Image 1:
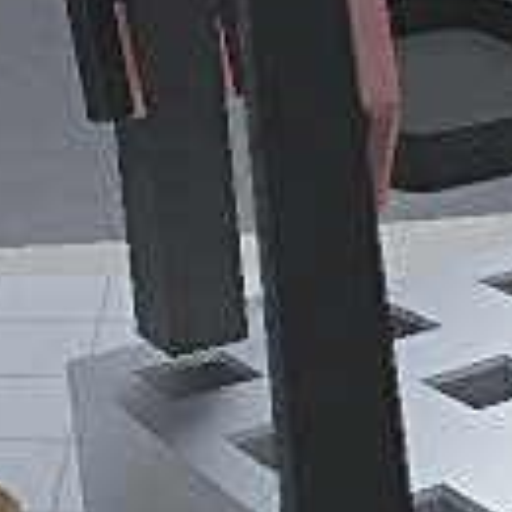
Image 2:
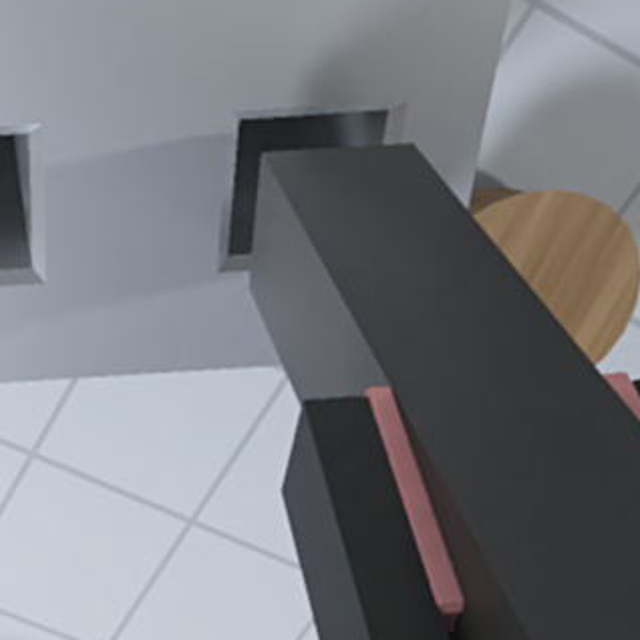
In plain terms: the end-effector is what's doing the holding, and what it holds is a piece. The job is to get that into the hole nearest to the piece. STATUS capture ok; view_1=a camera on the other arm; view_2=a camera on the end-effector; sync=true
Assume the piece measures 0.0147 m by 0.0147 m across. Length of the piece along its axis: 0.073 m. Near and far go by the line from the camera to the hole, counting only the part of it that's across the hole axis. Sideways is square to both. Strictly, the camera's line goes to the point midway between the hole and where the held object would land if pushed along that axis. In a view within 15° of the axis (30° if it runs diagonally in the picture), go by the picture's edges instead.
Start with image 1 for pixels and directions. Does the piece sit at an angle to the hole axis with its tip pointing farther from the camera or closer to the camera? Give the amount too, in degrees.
0°

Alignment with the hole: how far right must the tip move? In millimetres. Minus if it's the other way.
+0.2

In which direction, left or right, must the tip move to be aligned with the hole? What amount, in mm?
right, 0.2 mm

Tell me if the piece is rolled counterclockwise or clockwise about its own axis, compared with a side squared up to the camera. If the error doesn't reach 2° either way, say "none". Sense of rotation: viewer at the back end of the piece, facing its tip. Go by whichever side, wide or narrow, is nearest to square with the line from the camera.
counterclockwise

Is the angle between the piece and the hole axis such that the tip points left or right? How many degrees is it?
0°
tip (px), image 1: (192, 338)
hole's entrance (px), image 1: (196, 374)
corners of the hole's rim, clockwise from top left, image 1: (139, 371), (217, 352), (255, 376), (175, 397)
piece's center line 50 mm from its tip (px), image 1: (163, 56)
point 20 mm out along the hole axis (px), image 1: (186, 266)
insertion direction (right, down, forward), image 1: [0.10, 0.99, 0.12]
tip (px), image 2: (327, 216)
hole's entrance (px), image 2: (308, 190)
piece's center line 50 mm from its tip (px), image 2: (512, 526)
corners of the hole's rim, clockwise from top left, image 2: (241, 123), (392, 113), (370, 252), (229, 261)
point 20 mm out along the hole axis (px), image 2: (360, 279)
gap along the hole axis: 6.9 mm
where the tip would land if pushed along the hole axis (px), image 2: (310, 188)
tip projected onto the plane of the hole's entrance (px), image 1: (196, 374)
